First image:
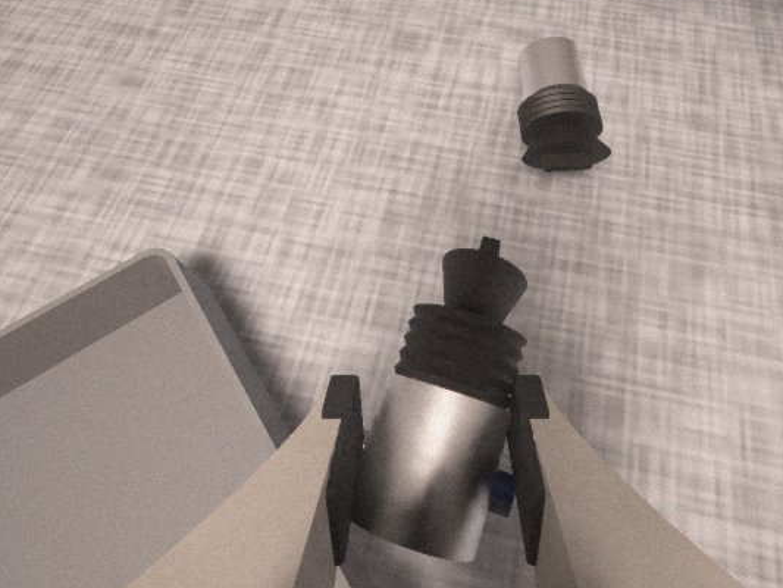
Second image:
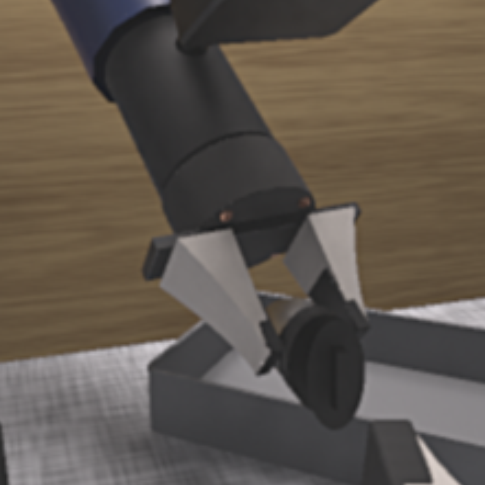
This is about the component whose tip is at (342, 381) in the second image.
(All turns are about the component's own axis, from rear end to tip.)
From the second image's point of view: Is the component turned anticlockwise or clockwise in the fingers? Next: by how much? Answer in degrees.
5° clockwise
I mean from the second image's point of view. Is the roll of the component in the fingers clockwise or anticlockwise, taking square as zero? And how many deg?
5° clockwise
